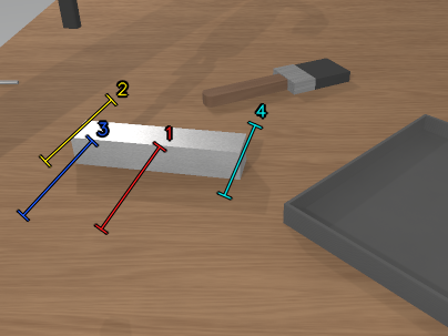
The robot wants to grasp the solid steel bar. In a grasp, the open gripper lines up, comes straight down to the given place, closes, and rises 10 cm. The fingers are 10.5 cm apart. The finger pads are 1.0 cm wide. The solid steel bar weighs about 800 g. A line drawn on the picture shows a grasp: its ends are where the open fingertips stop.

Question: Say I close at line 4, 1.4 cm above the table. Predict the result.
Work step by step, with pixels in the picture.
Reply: Open fingertips: (224, 195) and (255, 125)
Way in: clear.
The fingers overlap it by 1.2 cm from their tips.
Width at the pads: 2.9 cm
Once gripped, the pads press on it head-on.
Weight: about 800 g
Center of mass: (159, 148), 6.8 cm horizontally from the middle of where it's gripped
That's more twist than the pads can resist.
Answer: It swings in the fingers, since they grip too far from its center of mass.
